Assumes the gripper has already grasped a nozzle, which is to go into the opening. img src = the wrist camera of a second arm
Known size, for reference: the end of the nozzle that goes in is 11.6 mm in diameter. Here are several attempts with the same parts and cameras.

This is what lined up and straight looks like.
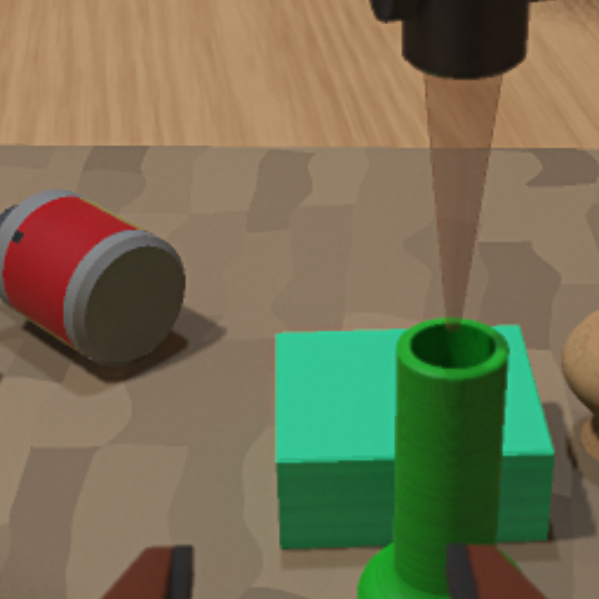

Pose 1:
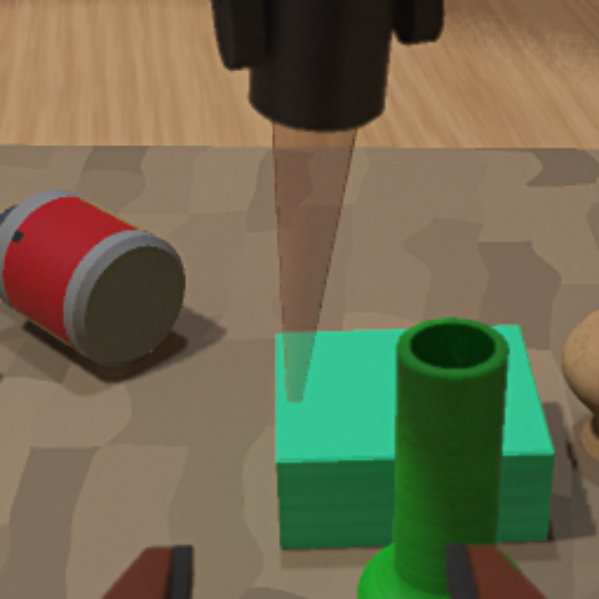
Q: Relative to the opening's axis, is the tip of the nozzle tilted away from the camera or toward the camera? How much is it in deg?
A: 2° toward
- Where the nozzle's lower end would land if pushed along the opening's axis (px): x=295, y=428
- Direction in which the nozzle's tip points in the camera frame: [-0.07, 0.84, 0.54]

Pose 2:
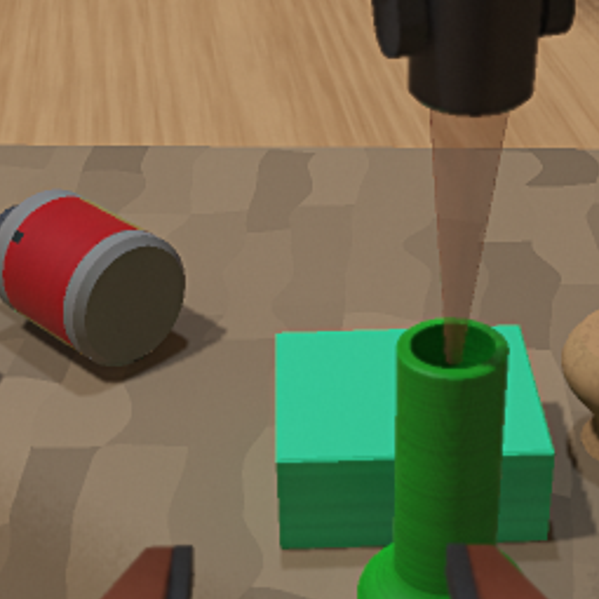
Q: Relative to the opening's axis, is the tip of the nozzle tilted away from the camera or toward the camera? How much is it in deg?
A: 0°
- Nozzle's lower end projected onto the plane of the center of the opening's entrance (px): x=453, y=361
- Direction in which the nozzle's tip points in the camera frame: [0.01, 0.82, 0.58]

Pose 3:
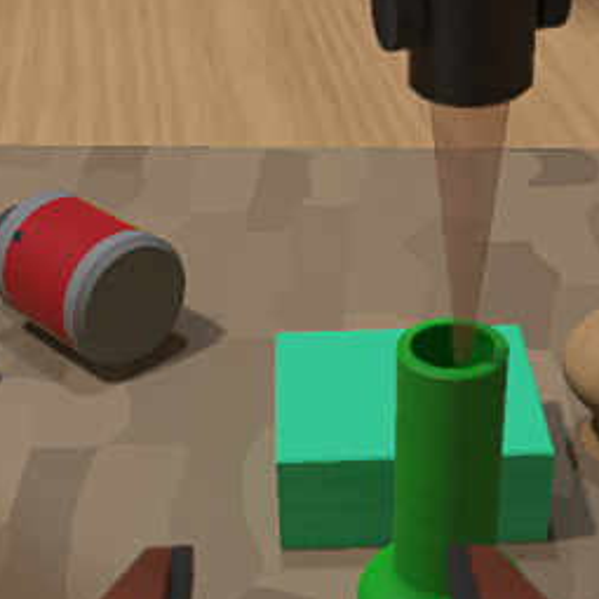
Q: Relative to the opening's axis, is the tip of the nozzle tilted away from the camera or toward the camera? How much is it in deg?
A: 2° toward
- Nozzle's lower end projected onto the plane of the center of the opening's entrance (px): x=463, y=361
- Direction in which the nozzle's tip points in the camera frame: [0.04, 0.84, 0.54]

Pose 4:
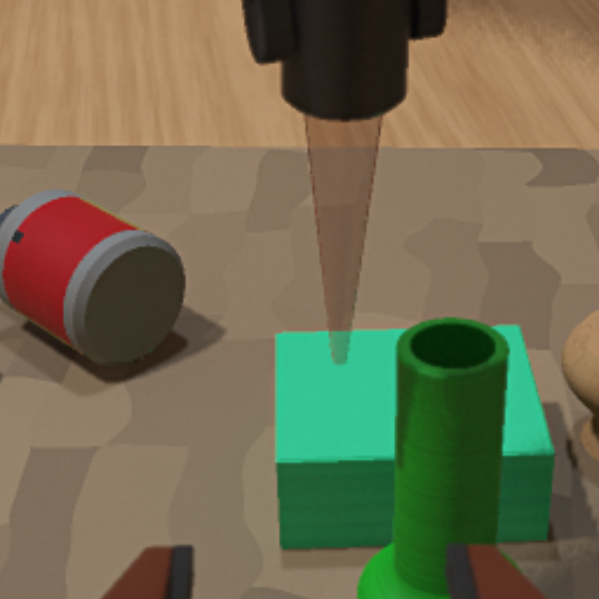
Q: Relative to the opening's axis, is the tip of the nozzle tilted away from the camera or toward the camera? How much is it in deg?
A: 1° away
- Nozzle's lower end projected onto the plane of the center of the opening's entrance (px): x=339, y=362
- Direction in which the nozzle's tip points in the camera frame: [0.00, 0.81, 0.59]

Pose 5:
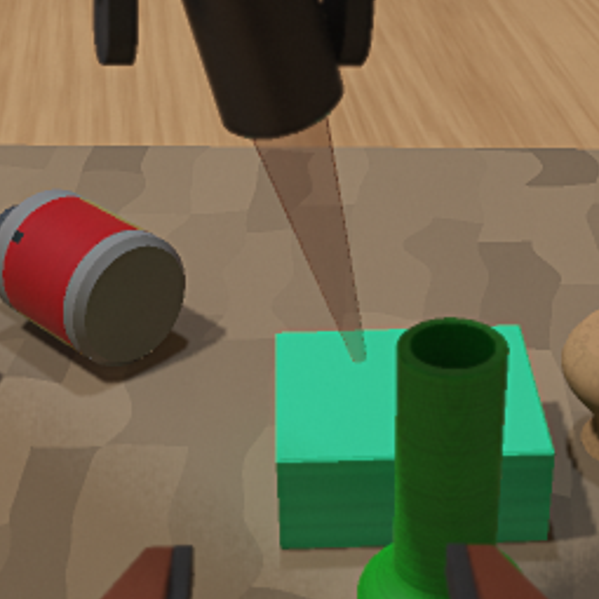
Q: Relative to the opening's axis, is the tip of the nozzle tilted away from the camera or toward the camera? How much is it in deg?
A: 5° away
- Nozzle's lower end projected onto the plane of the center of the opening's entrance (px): x=359, y=363
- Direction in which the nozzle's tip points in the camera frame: [0.26, 0.75, 0.60]

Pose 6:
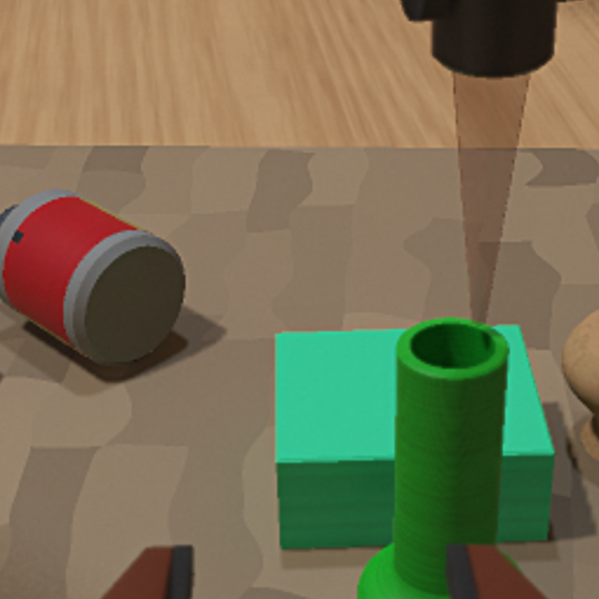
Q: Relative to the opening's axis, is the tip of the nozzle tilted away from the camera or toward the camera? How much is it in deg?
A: 0°
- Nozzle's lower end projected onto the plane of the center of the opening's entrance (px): x=478, y=333
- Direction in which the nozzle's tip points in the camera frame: [0.03, 0.82, 0.57]
